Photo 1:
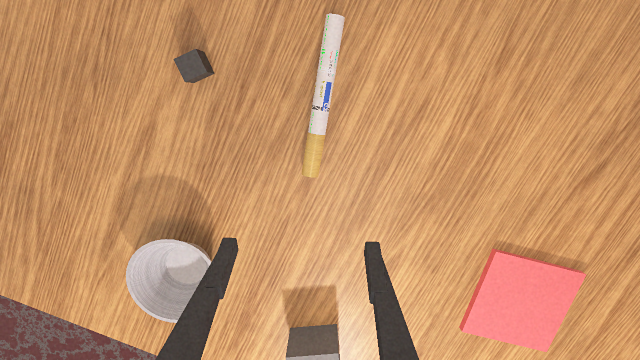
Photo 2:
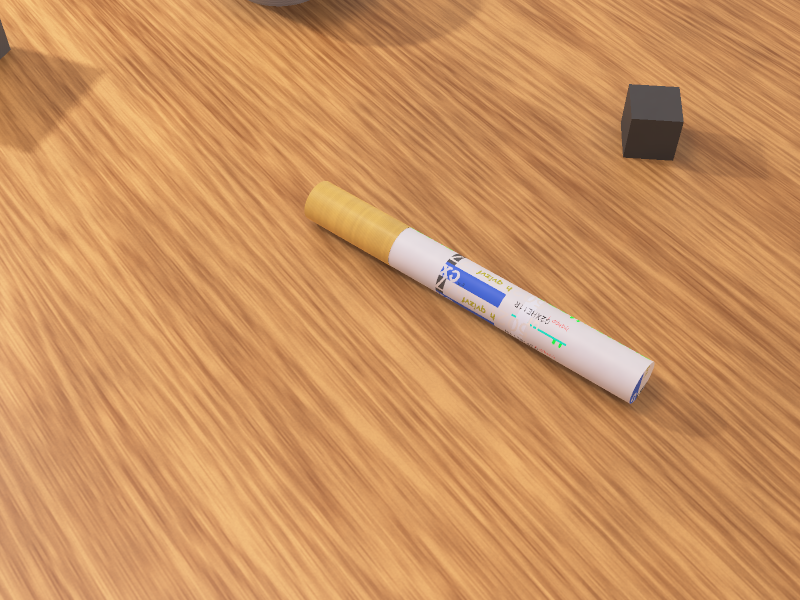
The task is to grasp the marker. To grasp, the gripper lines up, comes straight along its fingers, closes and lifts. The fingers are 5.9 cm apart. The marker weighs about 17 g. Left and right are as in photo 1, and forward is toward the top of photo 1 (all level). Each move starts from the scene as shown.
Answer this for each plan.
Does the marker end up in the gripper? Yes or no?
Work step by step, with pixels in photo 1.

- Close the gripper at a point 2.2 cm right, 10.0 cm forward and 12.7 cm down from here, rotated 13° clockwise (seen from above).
Open fingertips: (303, 43) and (378, 62)
Their height above the table: 4.5 cm
Way in: clear.
Between the pads: nothing. They close 3.0 cm short of it.
Answer: No

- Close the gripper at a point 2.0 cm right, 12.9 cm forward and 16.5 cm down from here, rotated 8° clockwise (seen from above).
Open fingertips: (302, 16) and (370, 28)
Their height above the table: 0.7 cm
Way in: clear.
The fingers overlap it by 1.0 cm from their tips.
Width at the pads: 1.5 cm
Once gripped, the pads press on it head-on.
Weight: about 17 g
Center of mass: (321, 100)
The pads can hold that.
Answer: Yes

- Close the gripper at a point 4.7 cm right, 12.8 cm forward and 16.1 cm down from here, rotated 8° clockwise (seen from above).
Open fingertips: (334, 16) and (403, 28)
Their height above the table: 1.1 cm
Way in: a finger hits the marker at (332, 22).
Answer: No

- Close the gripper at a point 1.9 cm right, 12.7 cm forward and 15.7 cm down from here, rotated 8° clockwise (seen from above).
Open fingertips: (300, 17) and (370, 28)
Their height above the table: 1.5 cm
Way in: clear.
The fingers overlap it by 0.2 cm from their tips.
They meet a corner or a slope.
That's too steep for friction to hold.
Answer: No

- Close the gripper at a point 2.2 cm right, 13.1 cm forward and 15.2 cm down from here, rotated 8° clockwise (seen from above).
Open fingertips: (303, 10) and (374, 22)
Their height above the table: 2.0 cm
Way in: clear.
Between the pads: nothing. They close 0.3 cm short of it.
Answer: No
